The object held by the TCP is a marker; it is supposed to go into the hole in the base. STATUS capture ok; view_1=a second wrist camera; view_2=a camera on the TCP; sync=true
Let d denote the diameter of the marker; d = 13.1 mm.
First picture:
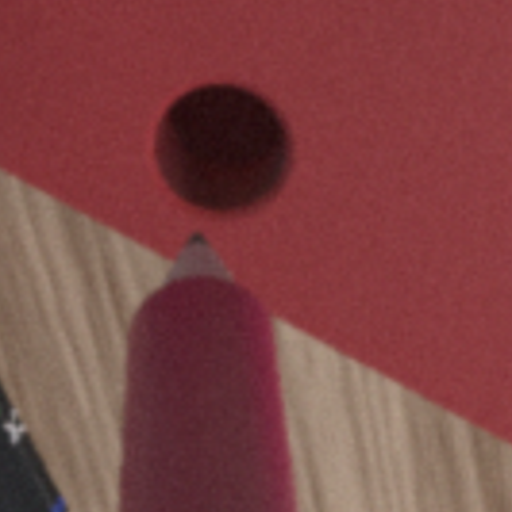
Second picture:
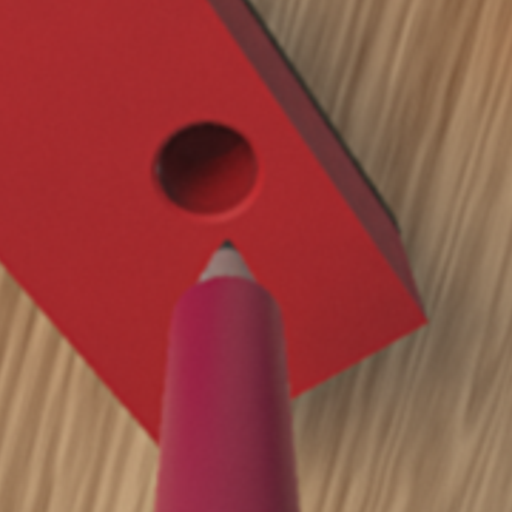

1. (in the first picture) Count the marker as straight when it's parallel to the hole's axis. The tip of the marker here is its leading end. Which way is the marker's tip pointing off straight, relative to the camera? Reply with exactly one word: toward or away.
toward
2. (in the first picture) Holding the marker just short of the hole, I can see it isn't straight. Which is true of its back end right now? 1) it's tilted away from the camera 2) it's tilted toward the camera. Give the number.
1
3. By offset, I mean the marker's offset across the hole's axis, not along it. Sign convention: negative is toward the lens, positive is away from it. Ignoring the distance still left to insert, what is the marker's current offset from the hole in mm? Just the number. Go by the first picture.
3
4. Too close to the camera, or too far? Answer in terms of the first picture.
Too far.
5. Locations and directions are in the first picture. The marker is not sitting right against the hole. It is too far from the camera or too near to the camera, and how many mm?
Too far from the camera, by 3 mm.
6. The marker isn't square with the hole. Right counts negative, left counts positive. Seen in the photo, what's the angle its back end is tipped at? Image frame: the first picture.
-5°
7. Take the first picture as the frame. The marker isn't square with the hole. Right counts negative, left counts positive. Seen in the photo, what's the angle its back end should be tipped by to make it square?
5°
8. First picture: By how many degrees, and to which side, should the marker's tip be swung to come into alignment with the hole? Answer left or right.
5 degrees, right
